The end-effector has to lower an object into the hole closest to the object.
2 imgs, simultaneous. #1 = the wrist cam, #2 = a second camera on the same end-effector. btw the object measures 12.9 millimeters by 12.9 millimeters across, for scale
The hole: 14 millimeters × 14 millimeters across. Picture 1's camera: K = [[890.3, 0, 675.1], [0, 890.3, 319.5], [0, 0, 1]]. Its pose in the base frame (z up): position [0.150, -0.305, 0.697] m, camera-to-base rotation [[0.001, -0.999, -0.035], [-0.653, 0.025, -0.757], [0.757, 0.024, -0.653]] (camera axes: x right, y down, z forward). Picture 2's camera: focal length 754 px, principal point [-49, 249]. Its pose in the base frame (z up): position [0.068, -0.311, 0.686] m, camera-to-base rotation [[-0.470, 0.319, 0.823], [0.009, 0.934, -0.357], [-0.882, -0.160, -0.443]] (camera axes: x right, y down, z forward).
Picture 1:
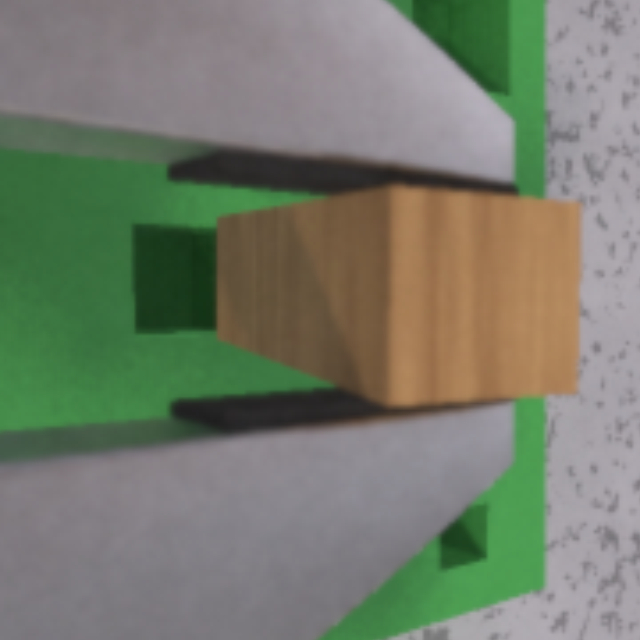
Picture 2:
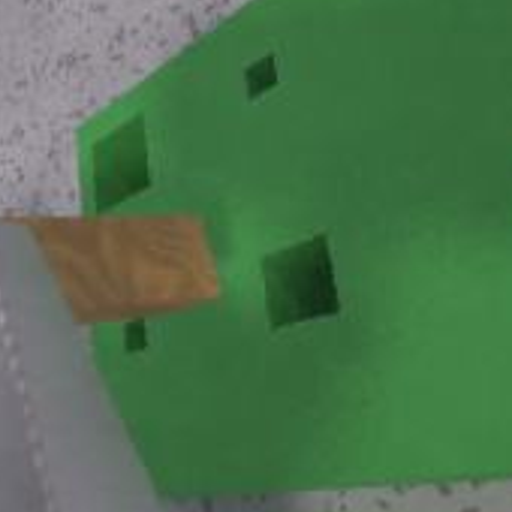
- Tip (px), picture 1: [282, 278]
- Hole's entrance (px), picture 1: [193, 279]
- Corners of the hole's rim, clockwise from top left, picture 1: [134, 223], [247, 229], [248, 331], [135, 334]
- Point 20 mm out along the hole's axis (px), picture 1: [262, 278]
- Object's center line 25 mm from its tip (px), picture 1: [353, 285]
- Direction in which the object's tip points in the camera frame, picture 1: [-0.60, -0.06, 0.80]
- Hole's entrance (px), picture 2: [296, 283]
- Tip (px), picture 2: [180, 267]
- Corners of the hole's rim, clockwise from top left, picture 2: [259, 257], [324, 233], [339, 311], [270, 330]
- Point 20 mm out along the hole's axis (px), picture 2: [214, 266]
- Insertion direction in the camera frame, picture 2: [0.88, 0.16, 0.44]
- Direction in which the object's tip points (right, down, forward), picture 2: [0.85, -0.03, 0.53]
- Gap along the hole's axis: 28 mm
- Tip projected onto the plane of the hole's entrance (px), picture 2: [298, 291]
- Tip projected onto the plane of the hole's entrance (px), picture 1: [181, 280]
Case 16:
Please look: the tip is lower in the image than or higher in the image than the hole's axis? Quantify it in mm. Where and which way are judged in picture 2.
1 mm lower
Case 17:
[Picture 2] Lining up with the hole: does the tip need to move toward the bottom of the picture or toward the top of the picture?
Up
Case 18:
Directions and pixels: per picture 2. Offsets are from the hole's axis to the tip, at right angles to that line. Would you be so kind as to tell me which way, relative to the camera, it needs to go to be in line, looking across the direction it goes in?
Away from the camera
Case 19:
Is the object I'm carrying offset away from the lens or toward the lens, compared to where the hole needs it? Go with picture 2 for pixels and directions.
It's offset toward the lens.
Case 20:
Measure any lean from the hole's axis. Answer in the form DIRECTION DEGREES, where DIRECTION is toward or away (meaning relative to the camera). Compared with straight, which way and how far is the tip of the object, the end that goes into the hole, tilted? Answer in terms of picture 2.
away 7
